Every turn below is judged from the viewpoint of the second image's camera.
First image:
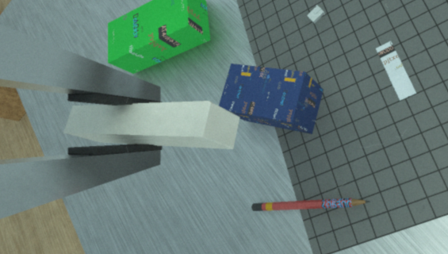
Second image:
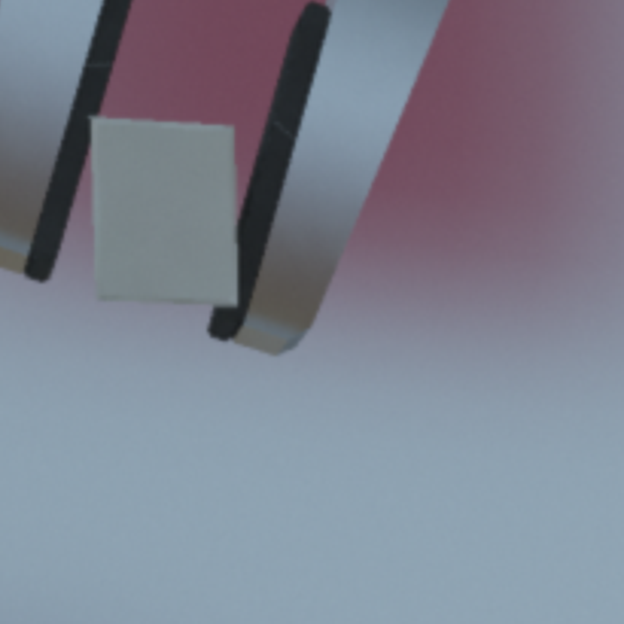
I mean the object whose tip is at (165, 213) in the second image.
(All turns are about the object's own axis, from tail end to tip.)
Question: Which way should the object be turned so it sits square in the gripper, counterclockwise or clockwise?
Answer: clockwise

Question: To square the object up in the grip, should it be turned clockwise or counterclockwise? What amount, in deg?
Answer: clockwise, 16.7°
